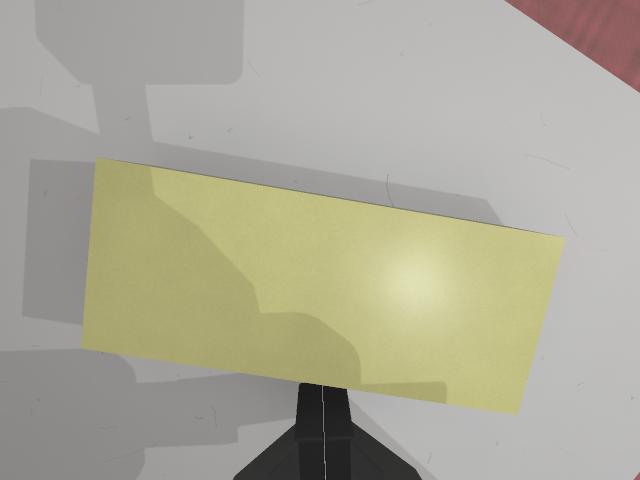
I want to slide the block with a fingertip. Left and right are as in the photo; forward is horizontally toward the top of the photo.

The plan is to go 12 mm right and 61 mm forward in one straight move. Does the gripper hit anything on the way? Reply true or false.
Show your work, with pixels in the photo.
Path of the gripper's tip: [323, 406] to [354, 255]
Height above the table: 13 mm to 13 mm
After 10 mm, a finger hits the block at [370, 391].
Answer: true
